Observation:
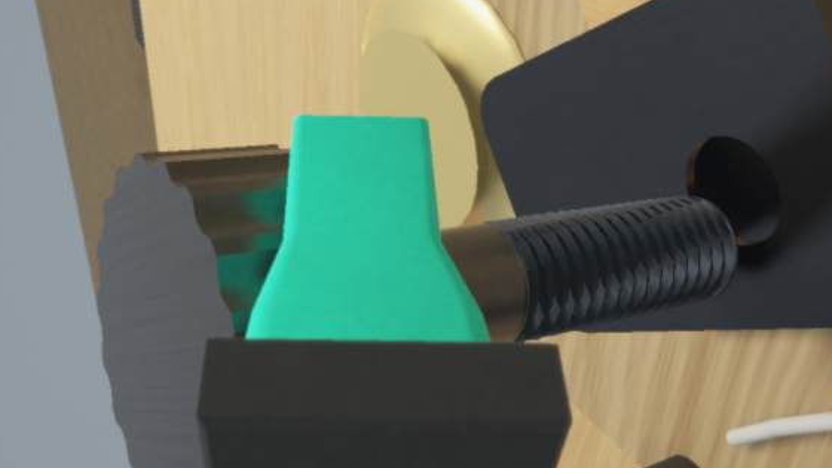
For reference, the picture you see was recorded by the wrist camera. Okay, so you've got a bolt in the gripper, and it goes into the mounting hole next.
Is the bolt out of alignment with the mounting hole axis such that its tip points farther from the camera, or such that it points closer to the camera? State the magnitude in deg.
farther, 10°
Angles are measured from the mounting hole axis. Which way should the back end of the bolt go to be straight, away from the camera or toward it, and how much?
Away from the camera, 10 degrees.
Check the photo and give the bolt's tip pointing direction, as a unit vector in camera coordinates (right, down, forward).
[0.85, -0.09, 0.53]
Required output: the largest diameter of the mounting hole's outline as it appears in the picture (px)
117 px
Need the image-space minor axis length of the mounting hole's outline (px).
86 px
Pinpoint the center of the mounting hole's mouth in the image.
(730, 190)
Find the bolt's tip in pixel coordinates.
(694, 247)
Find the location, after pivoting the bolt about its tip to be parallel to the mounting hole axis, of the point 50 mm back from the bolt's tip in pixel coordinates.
(475, 350)
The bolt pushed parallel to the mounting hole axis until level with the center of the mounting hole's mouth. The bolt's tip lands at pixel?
(710, 240)
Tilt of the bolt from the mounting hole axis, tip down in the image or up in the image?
down
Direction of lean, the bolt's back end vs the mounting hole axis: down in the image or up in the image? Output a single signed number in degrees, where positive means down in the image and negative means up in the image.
-10
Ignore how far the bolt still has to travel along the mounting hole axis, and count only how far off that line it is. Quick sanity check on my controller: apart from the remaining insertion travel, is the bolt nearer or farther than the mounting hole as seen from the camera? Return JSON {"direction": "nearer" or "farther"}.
{"direction": "farther"}
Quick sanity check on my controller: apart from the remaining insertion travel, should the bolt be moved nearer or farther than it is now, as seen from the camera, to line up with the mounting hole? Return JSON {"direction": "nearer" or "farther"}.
{"direction": "nearer"}
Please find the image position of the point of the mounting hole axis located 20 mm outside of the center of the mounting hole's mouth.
(648, 227)
